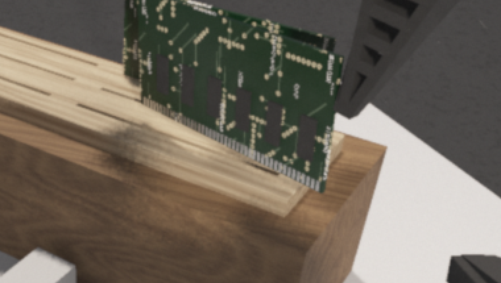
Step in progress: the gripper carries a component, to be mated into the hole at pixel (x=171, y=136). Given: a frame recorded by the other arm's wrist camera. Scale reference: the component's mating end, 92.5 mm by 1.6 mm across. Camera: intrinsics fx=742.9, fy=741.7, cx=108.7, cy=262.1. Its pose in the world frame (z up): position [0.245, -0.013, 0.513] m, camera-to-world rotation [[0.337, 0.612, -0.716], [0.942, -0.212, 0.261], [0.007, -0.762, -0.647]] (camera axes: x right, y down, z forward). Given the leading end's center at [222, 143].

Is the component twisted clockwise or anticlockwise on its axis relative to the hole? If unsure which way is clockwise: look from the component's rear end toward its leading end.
Clockwise
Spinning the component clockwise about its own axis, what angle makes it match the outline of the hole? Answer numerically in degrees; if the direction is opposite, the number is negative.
-18.2
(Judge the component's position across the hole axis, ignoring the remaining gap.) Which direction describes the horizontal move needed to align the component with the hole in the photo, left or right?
Left
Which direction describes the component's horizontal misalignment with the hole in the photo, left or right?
Right
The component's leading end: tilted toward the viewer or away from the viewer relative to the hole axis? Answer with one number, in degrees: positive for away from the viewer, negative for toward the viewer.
-2.6
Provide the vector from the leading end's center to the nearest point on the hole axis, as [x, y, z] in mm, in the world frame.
[-27.8, -7.7, 0.0]
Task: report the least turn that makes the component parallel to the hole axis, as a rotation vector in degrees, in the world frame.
[-2, 4, 0]
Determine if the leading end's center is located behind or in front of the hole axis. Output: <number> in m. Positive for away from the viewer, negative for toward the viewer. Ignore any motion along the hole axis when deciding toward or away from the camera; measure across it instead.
-0.021
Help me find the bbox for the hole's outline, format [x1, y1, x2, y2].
[78, 104, 276, 174]
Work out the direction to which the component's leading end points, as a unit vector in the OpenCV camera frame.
[0.06, 0.80, 0.60]
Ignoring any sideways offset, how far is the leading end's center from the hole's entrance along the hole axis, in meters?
0.011 m
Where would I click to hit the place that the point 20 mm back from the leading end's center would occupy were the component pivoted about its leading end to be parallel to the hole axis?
[228, 93]
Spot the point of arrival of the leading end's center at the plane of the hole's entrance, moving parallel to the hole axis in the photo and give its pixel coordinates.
[219, 169]
